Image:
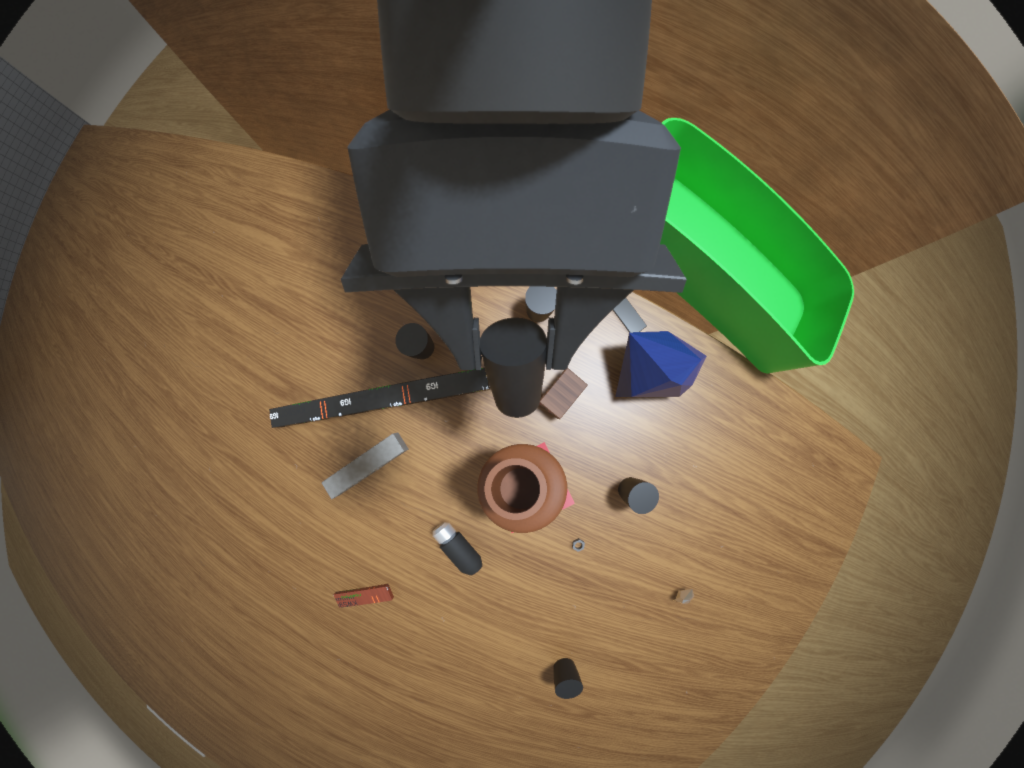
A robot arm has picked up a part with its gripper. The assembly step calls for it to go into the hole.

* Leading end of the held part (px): (517, 398)
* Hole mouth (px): (515, 489)
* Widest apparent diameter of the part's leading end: 45 px
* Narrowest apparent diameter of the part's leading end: 37 px
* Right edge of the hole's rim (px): (540, 489)
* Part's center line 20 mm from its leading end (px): (515, 370)
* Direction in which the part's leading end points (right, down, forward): [0.06, 0.61, 0.79]
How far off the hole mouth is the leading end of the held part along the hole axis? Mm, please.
Unclear from nearly end-on: about 13 to 33 mm. A look from the side would settle it.
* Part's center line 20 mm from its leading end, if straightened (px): (513, 387)
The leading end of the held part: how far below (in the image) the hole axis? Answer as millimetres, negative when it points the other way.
-40.6
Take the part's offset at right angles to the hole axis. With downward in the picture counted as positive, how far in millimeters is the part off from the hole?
-40.6 mm
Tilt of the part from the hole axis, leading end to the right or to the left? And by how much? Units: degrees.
2 degrees left
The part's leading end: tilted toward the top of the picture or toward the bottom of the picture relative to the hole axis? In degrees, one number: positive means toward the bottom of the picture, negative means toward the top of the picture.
22
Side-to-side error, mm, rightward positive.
2.7 mm
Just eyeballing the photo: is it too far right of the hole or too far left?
It's too far right.
